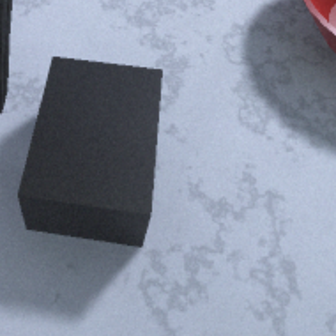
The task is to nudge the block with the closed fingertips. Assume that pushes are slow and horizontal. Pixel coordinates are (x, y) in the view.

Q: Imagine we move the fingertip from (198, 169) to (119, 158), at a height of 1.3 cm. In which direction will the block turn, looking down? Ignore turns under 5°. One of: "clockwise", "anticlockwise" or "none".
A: none
